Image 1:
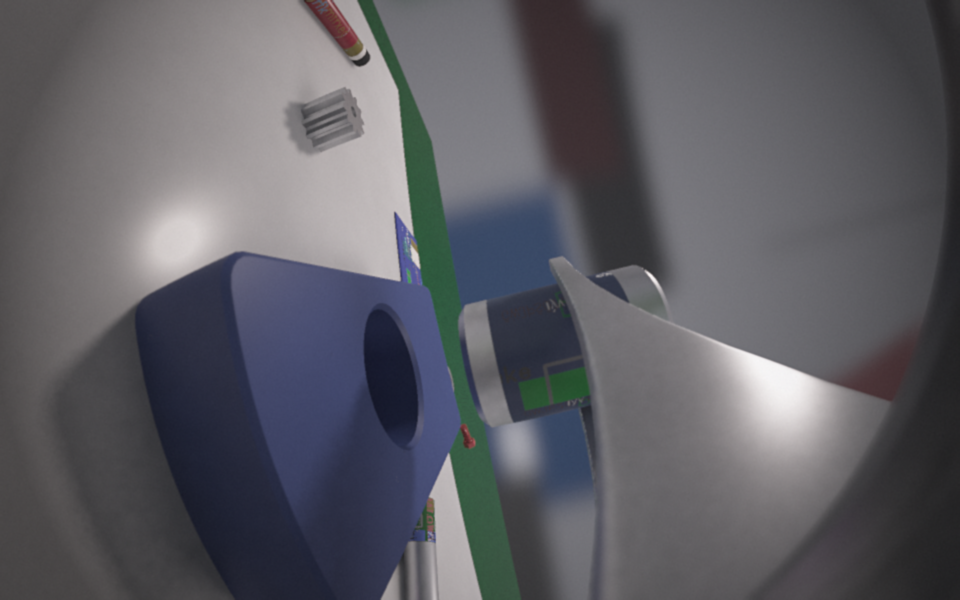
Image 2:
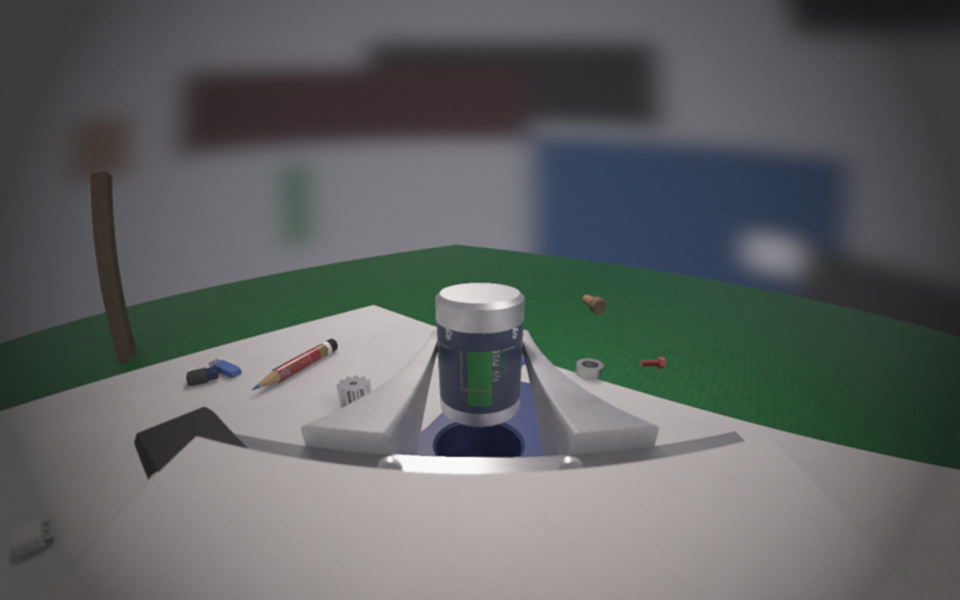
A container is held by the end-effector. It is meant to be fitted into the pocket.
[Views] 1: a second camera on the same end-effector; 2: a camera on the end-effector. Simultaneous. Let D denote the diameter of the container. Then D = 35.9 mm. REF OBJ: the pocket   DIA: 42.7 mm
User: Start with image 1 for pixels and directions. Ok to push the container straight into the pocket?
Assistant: Yes. It's lined up and straight, so push it straight in.
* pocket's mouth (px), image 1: (398,375)
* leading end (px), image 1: (473,367)
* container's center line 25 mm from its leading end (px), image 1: (558,347)
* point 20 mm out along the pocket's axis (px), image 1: (461,363)
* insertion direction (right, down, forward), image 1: [-0.97, 0.23, 0.09]
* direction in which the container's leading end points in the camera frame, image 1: [-0.97, 0.23, 0.08]
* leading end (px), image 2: (479,407)
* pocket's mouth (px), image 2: (478,443)
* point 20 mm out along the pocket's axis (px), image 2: (478,410)
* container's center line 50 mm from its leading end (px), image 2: (479,301)
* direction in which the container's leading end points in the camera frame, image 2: [0.00, 0.96, 0.27]
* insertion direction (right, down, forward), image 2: [0.00, 0.96, 0.27]
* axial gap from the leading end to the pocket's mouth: 23.6 mm
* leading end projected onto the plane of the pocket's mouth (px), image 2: (479,446)
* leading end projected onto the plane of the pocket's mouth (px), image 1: (397,382)
